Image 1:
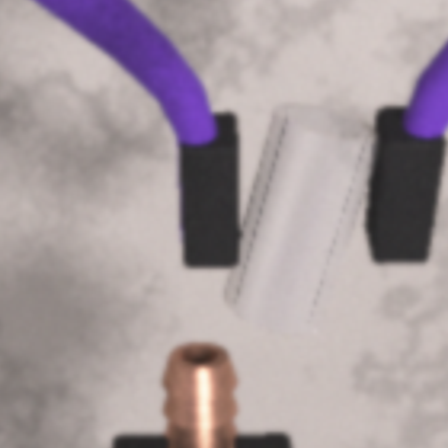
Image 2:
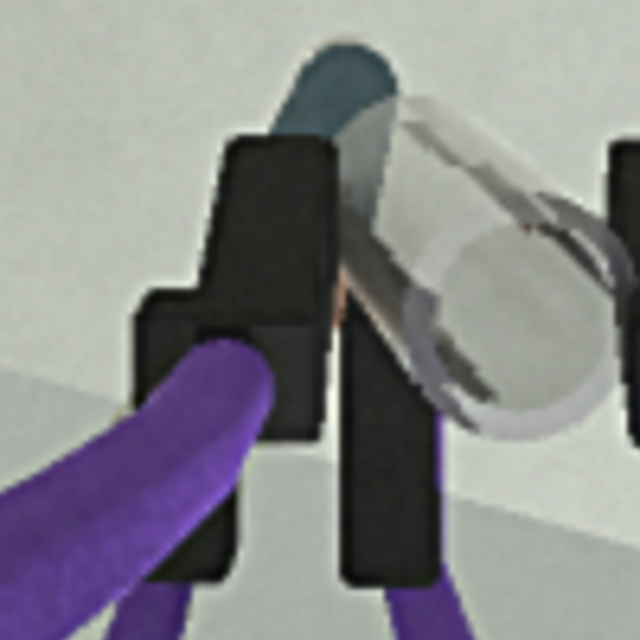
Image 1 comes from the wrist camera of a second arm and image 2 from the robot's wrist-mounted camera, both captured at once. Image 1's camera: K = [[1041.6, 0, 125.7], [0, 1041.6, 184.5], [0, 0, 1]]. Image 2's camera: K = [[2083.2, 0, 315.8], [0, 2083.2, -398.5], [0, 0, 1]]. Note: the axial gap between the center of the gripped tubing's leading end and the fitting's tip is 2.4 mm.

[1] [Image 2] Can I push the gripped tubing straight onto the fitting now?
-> No. Swing the gripped tubing's rear end 15 deg to the left and 2 deg toward the top of the picture, pivoting on its leading end. Shift the gripped tubing 9.5 mm to the left and 7.9 mm toward the bottom of the picture. Then guide it straight on.
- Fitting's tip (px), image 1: (199, 355)
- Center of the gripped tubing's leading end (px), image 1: (272, 309)
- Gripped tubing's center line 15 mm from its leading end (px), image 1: (304, 202)
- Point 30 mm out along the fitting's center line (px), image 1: (192, 115)
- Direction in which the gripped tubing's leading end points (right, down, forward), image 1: [-0.21, 0.91, 0.35]
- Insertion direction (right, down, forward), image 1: [0.04, 0.95, 0.30]
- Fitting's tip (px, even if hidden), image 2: (270, 308)
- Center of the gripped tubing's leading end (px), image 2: (411, 196)
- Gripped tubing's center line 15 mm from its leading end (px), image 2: (471, 260)
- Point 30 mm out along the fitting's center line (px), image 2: (215, 459)
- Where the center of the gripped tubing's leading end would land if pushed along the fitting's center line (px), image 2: (412, 189)
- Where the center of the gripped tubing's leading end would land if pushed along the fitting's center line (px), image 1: (272, 326)
